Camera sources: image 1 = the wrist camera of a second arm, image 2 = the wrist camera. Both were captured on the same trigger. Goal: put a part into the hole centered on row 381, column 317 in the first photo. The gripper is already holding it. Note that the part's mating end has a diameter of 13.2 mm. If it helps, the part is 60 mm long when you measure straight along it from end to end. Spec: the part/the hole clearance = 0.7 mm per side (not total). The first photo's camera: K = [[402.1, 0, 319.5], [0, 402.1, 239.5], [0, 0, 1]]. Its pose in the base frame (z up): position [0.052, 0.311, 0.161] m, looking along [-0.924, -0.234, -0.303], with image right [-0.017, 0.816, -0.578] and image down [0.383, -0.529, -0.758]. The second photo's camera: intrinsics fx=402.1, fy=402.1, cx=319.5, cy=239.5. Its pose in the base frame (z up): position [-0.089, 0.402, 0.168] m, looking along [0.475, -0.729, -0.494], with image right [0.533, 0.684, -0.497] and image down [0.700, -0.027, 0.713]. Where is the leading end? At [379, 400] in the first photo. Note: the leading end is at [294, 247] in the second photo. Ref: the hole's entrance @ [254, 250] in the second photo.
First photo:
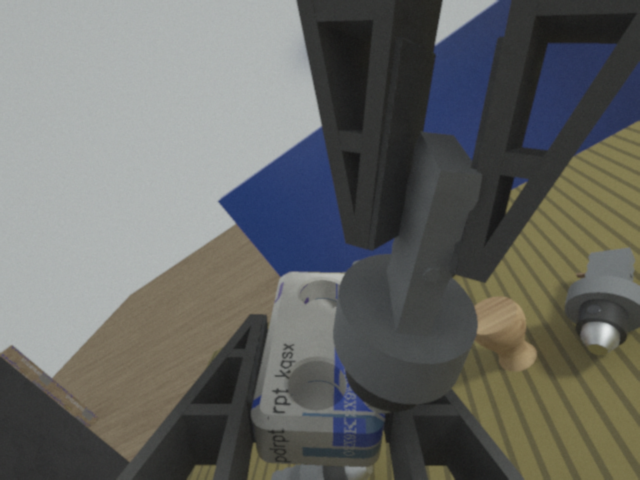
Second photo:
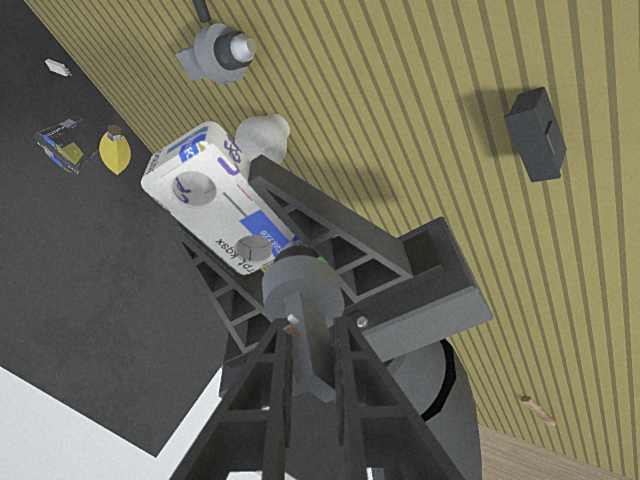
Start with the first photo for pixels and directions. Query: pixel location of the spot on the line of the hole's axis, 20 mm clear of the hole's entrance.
[316, 321]
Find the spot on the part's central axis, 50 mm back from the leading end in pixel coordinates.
[432, 207]
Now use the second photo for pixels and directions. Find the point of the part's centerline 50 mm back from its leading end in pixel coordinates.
[314, 359]
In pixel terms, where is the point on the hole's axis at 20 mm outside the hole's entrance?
[252, 289]
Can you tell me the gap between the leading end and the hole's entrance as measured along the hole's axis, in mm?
2 mm
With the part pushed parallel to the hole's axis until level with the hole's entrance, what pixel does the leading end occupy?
[294, 244]
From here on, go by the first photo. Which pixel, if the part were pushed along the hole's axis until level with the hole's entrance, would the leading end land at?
[378, 405]
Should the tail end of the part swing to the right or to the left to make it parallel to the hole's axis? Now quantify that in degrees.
left, 6 deg
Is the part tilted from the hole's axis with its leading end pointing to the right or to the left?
left
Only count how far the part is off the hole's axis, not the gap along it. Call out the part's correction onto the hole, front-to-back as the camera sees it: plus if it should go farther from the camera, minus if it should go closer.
+5 mm
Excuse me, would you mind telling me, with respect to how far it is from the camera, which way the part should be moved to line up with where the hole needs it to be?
Farther from the camera
